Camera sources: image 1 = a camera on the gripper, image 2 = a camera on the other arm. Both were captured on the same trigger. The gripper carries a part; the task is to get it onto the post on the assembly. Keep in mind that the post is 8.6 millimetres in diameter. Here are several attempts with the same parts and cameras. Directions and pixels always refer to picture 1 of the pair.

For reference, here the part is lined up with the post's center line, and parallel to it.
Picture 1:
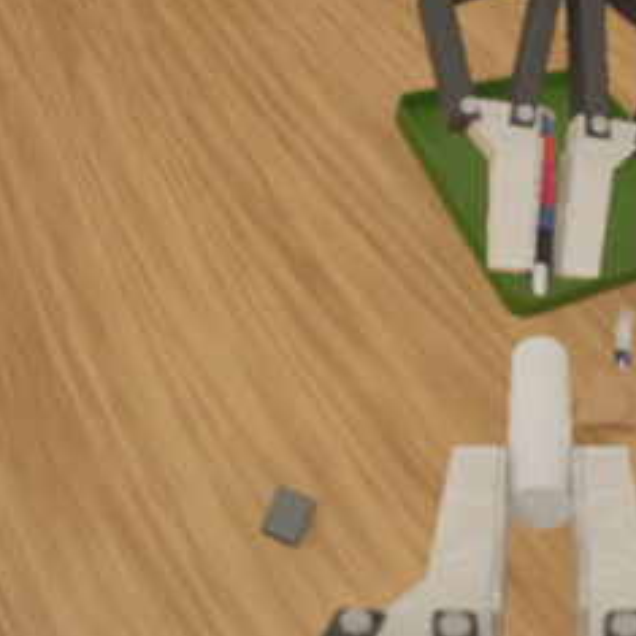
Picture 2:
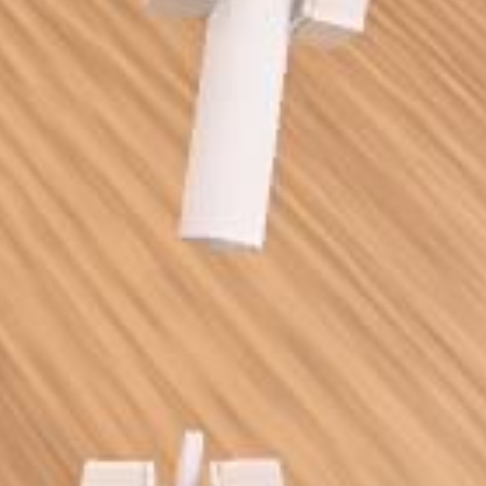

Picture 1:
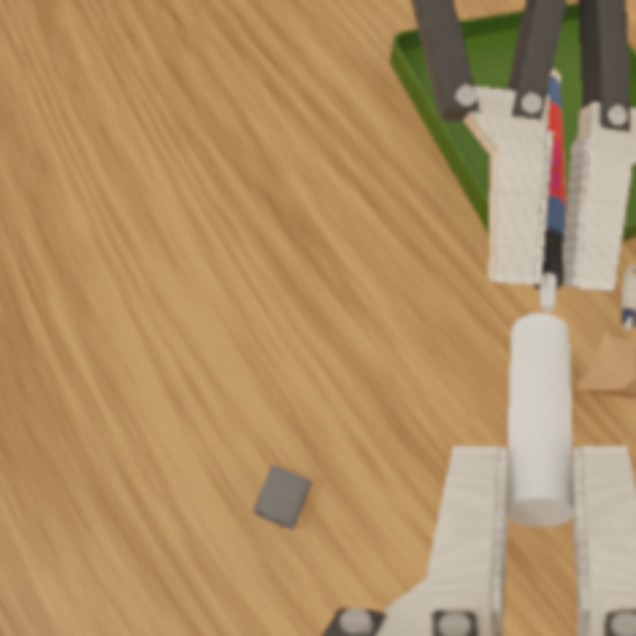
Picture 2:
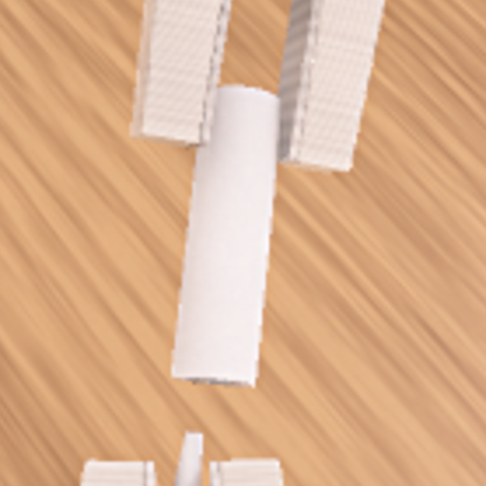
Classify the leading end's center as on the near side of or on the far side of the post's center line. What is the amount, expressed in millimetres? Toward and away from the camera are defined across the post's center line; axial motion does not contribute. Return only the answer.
Near side, 0.1 mm
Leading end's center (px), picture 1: [540, 331]

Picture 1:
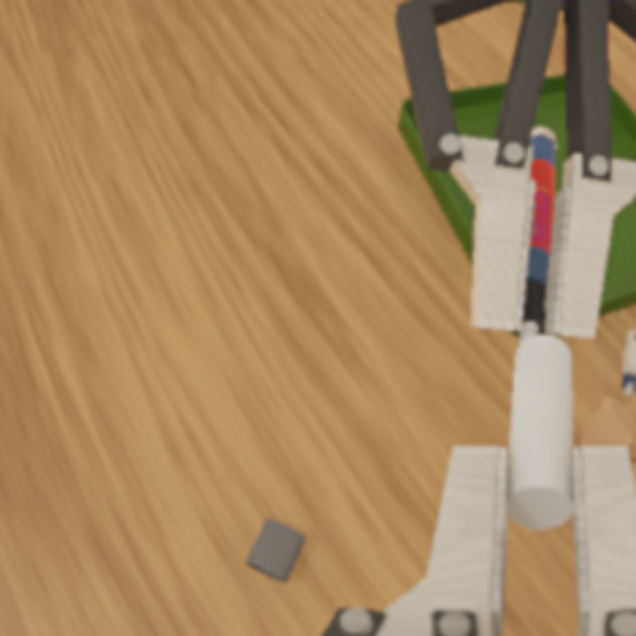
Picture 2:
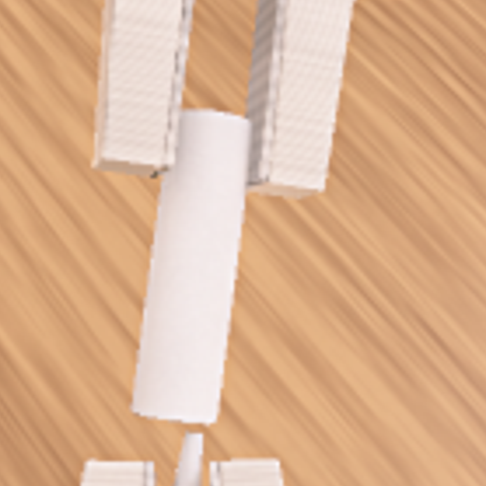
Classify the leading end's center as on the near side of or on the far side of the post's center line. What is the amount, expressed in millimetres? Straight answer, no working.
Near side, 1.5 mm
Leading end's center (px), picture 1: [543, 355]

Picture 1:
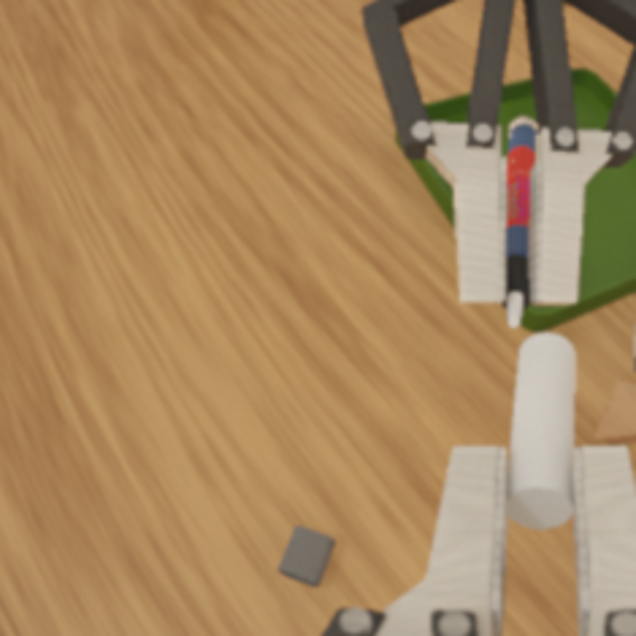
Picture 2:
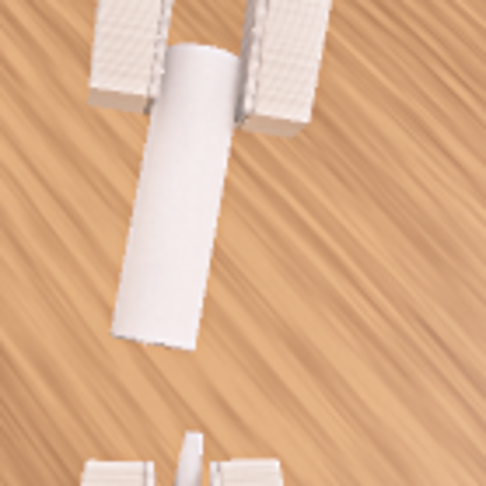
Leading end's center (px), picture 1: [547, 354]
